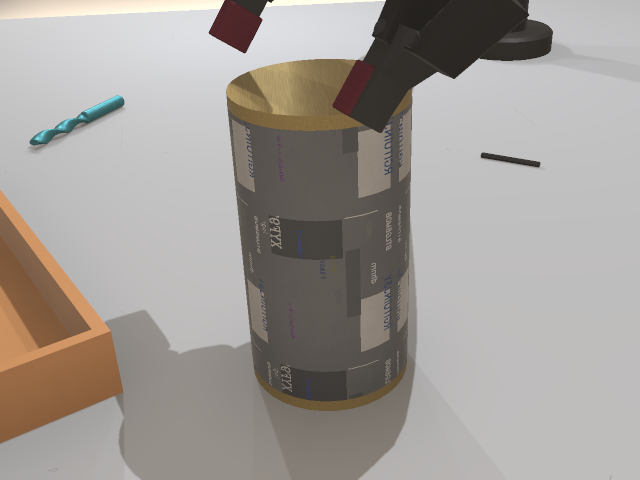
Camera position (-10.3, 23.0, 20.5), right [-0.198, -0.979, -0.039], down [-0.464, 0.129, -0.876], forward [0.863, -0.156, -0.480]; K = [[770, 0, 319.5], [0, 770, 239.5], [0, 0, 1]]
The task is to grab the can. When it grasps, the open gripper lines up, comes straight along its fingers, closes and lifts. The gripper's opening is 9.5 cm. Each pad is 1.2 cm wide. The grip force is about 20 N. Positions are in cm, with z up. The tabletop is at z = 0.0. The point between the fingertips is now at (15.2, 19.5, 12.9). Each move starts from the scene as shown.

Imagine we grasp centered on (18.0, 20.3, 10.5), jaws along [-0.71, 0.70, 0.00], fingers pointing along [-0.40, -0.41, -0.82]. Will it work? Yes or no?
No

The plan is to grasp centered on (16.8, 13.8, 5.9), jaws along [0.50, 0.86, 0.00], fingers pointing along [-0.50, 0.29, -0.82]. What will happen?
A finger hits the can on the way in.

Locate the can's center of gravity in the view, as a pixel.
(325, 235)
